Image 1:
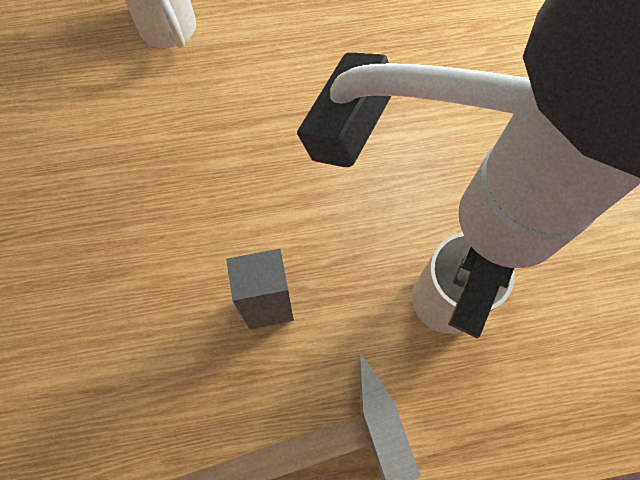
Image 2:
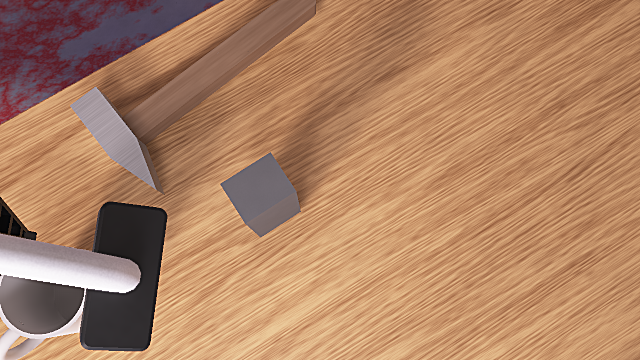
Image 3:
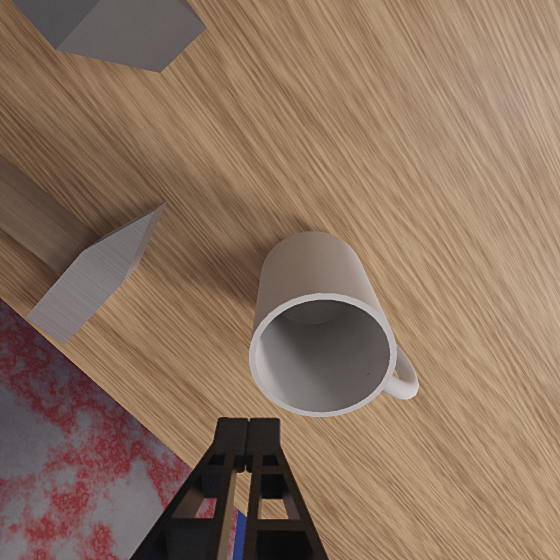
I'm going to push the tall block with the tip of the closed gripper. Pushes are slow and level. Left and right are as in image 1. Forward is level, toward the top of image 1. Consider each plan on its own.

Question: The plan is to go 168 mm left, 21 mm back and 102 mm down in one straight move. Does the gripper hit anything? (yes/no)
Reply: yes

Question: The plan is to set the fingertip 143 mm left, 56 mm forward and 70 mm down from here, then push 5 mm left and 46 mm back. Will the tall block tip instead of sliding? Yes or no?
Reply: Yes

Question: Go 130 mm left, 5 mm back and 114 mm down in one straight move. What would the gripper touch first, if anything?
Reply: The tall block

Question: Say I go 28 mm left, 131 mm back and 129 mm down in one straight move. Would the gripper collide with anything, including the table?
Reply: Yes.
